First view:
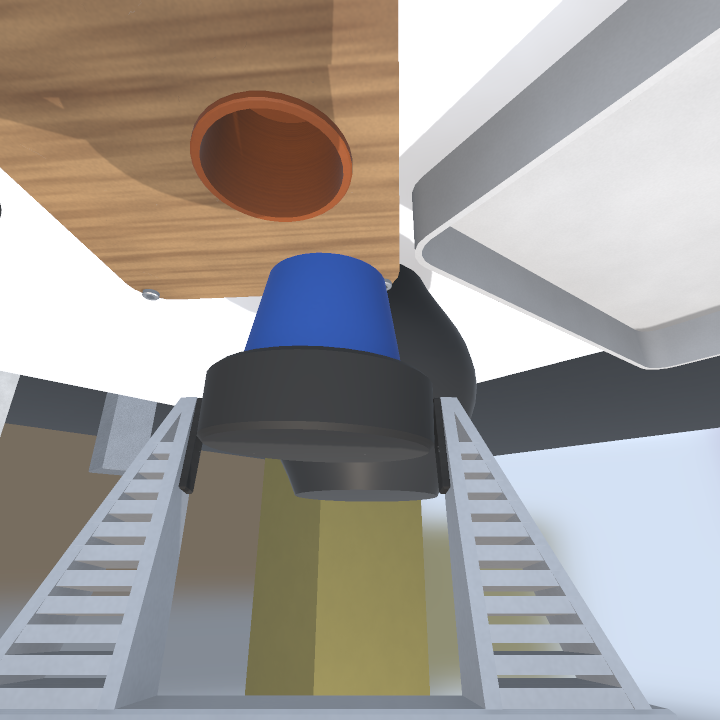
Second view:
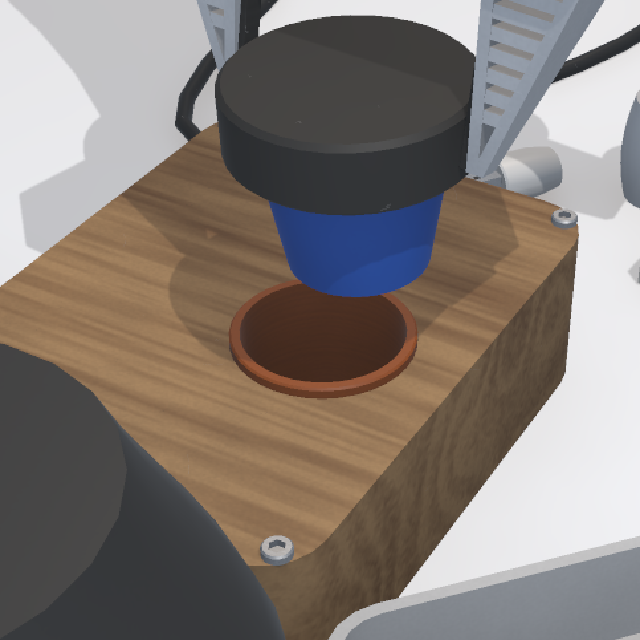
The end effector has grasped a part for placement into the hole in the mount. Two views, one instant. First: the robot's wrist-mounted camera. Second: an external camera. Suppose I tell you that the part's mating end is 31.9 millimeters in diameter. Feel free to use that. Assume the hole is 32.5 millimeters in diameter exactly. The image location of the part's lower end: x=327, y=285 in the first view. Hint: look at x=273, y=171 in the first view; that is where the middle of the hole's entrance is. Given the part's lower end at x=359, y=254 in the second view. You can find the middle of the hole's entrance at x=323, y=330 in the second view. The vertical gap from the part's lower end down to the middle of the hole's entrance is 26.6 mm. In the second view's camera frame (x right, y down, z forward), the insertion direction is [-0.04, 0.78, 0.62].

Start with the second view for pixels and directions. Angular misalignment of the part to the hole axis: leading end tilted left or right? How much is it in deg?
2° right
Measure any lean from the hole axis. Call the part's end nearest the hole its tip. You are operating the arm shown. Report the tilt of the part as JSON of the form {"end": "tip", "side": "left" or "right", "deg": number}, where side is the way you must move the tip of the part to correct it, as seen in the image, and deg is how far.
{"end": "tip", "side": "left", "deg": 2}
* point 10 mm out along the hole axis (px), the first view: x=269, y=205
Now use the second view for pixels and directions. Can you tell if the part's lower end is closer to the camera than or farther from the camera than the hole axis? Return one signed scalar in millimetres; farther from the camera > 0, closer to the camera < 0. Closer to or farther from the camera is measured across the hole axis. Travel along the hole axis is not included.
-13
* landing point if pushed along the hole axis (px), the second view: x=359, y=370
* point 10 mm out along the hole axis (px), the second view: x=322, y=288
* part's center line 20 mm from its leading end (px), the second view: x=354, y=158
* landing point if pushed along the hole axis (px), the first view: x=331, y=191
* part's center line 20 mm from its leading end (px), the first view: x=322, y=371
